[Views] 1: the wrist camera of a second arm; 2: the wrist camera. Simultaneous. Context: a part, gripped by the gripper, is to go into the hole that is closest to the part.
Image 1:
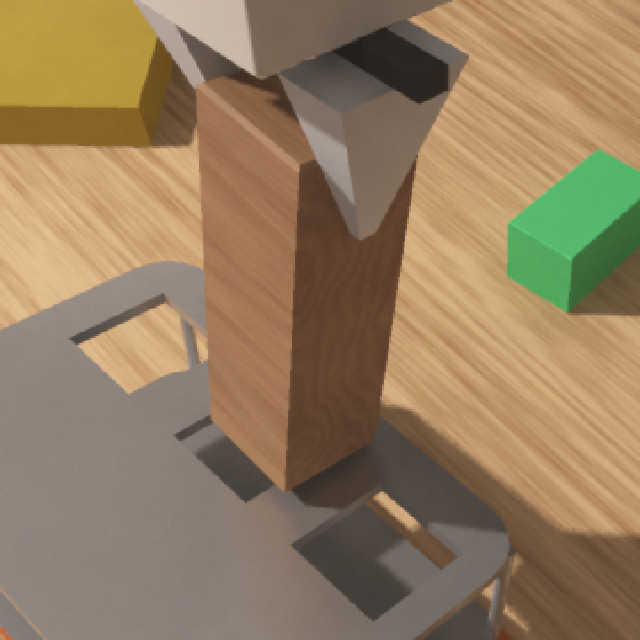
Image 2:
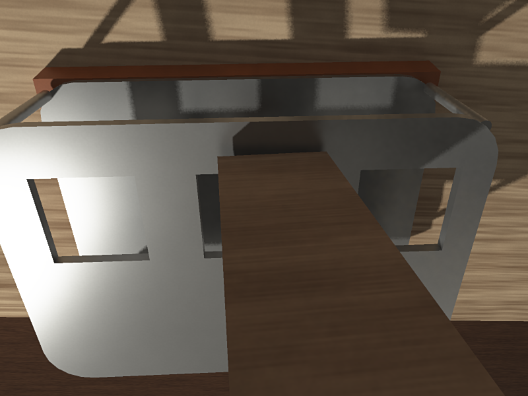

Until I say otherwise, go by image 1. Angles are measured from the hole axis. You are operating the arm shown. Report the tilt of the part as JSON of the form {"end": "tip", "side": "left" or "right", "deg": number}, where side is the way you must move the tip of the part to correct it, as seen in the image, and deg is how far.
{"end": "tip", "side": "right", "deg": 5}
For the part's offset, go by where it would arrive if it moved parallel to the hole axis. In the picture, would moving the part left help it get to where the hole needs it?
Yes
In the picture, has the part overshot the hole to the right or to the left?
It has overshot to the right.
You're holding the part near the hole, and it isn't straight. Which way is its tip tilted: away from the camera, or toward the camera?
away
